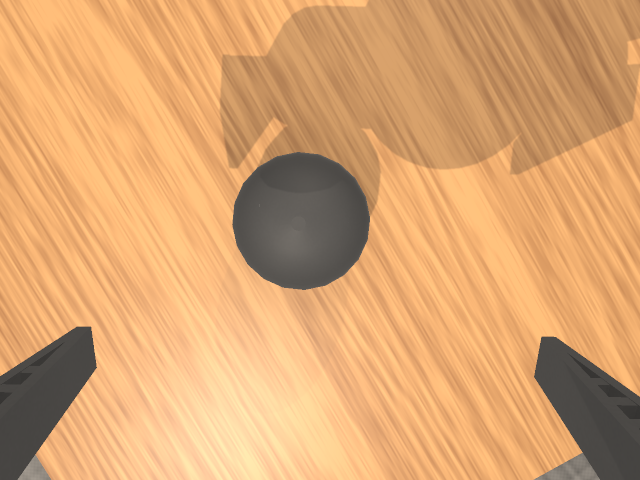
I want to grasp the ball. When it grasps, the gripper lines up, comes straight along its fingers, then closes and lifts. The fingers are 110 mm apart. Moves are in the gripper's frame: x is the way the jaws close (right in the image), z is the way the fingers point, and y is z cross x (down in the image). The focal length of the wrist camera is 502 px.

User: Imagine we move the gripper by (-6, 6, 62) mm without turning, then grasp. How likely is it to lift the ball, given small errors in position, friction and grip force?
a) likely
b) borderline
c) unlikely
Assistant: c

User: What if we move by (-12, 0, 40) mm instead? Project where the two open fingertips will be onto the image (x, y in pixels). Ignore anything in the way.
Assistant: (110, 281) and (450, 289)

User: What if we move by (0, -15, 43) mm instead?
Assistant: (146, 236) and (489, 243)

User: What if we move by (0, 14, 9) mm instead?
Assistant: (114, 375) and (516, 383)

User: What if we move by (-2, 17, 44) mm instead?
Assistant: (151, 323) and (472, 330)
